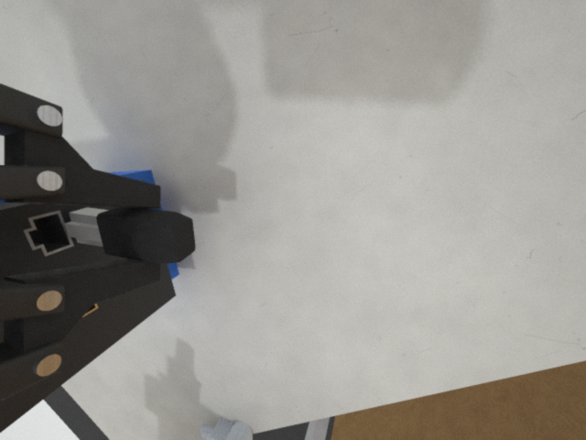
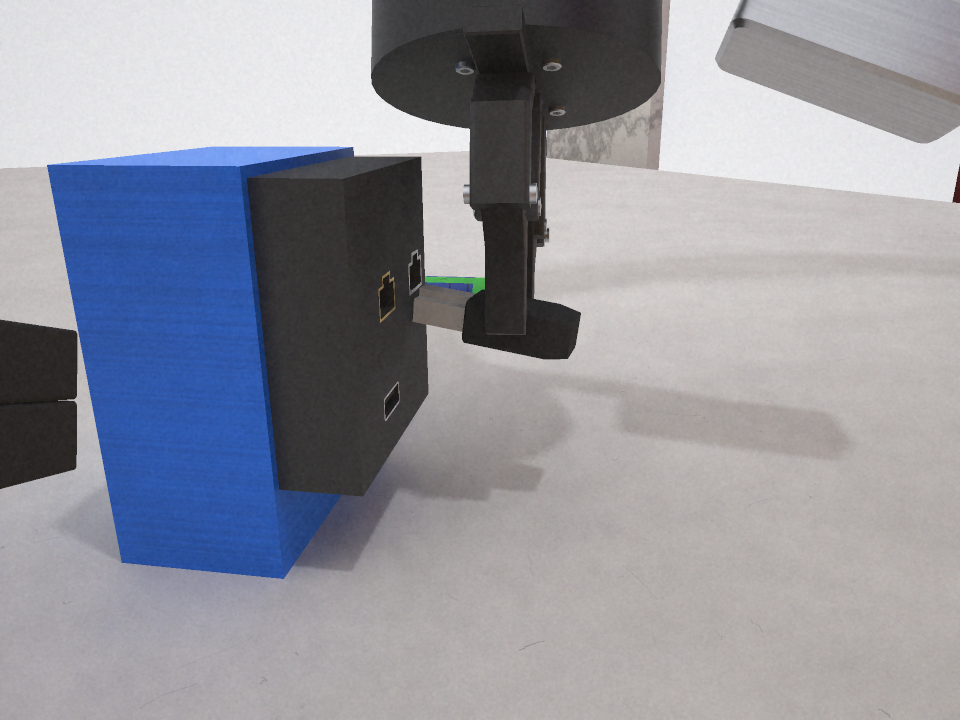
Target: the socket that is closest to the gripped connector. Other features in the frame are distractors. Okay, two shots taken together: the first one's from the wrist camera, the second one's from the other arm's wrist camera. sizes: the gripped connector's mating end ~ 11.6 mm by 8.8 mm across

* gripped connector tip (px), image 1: (81, 224)
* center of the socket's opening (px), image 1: (52, 232)
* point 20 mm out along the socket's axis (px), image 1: (89, 235)
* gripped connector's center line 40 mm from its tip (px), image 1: (176, 238)
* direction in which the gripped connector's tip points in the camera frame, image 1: [-0.97, -0.11, 0.20]
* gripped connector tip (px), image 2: (420, 304)
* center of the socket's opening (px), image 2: (415, 274)
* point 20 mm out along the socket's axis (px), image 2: (487, 277)
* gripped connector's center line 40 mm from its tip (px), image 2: (561, 332)
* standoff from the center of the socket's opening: 1.2 mm
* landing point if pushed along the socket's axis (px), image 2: (416, 304)
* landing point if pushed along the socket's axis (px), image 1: (79, 224)

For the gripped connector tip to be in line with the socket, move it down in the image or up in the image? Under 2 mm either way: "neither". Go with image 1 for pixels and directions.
down

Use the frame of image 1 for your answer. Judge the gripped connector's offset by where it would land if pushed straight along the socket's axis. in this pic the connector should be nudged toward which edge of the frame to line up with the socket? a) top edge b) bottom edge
b

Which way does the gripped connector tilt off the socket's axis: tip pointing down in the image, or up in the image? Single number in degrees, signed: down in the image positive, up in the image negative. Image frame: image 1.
-4

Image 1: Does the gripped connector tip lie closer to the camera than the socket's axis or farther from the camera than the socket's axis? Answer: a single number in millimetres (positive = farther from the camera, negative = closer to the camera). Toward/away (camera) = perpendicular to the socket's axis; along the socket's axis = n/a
7.7

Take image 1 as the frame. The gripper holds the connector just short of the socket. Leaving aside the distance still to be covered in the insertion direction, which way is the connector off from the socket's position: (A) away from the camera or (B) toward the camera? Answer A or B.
A

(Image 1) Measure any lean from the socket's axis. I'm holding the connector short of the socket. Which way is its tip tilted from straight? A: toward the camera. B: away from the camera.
A

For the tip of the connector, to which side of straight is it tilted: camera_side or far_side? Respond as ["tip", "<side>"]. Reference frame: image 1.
["tip", "camera_side"]

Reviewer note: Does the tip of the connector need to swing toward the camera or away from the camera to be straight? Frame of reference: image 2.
The tip needs to swing 6° toward the camera.
